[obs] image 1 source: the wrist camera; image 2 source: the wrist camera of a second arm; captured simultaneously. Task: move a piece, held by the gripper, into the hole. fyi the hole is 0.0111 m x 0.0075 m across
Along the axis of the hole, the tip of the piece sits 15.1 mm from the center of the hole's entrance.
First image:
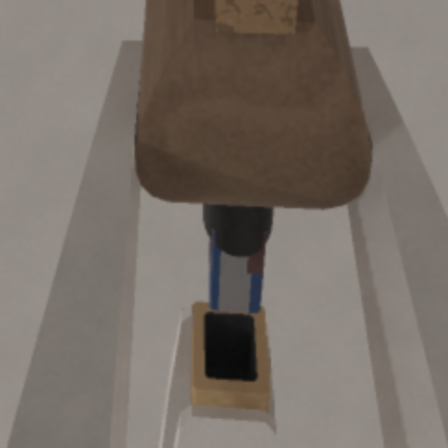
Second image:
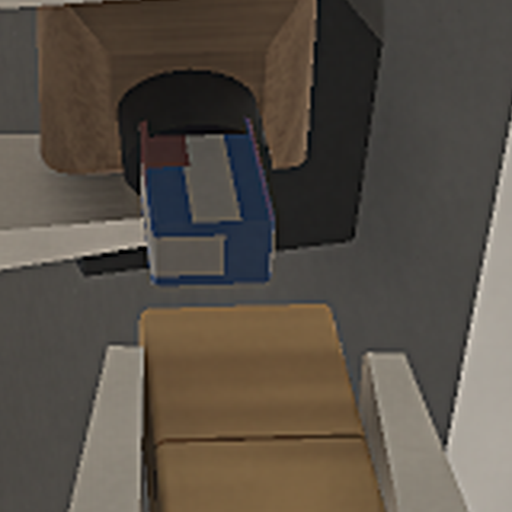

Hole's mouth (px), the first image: (230,345)
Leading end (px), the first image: (233,281)
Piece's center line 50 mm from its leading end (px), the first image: (249,7)
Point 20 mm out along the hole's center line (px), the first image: (234,259)
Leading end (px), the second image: (213,253)
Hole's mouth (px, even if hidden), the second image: (233,363)
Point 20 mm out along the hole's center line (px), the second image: (207,222)
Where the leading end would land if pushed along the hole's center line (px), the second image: (233,363)
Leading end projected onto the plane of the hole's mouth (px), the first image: (230,345)

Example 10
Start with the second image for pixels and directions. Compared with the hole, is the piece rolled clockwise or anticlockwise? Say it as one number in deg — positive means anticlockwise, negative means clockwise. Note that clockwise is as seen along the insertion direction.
0.0

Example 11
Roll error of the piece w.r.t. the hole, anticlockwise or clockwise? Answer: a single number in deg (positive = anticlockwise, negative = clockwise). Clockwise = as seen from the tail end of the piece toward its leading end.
0.0

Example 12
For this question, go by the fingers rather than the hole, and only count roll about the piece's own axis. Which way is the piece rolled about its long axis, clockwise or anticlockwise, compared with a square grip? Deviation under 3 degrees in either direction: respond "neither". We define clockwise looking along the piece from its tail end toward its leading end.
neither
